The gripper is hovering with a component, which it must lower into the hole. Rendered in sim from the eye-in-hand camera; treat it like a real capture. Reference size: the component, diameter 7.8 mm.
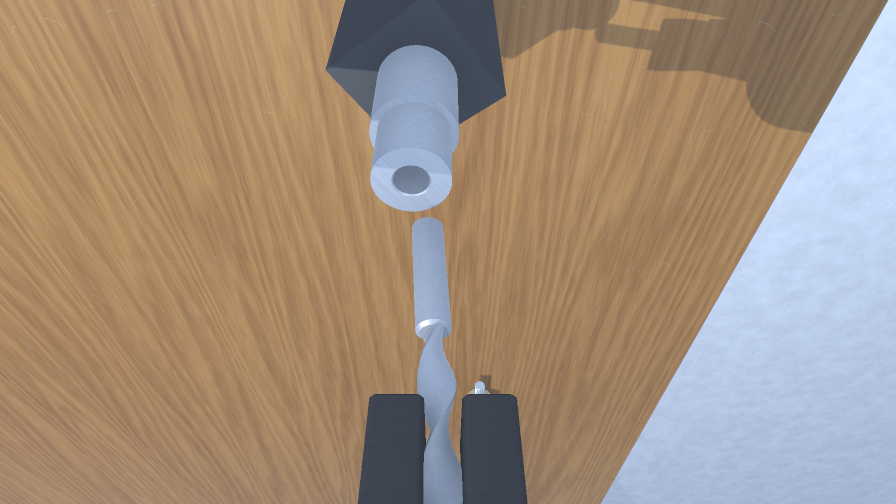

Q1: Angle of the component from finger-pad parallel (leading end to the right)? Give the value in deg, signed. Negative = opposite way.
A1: -4
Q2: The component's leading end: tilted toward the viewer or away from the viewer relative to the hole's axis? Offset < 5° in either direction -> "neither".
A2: neither
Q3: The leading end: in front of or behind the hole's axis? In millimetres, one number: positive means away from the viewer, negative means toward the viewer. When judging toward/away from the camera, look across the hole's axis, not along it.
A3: 10.4
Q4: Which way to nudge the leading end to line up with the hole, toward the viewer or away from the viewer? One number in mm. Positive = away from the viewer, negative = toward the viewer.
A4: -10.4
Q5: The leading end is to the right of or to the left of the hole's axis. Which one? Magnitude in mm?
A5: Right, 4.5 mm
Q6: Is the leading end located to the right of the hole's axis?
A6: Yes
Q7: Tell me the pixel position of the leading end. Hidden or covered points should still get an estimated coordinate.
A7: [427, 226]
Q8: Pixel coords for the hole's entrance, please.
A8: [411, 181]
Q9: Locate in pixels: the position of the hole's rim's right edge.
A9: [429, 182]
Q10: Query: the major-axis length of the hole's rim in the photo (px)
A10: 37 px
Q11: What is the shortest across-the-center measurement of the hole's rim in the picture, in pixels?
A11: 28 px
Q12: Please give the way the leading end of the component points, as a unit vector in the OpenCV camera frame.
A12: [-0.07, -0.72, 0.69]
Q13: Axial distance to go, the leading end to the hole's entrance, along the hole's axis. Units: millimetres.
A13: 4.8 mm
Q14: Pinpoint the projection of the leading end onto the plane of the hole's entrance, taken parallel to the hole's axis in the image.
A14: [427, 213]
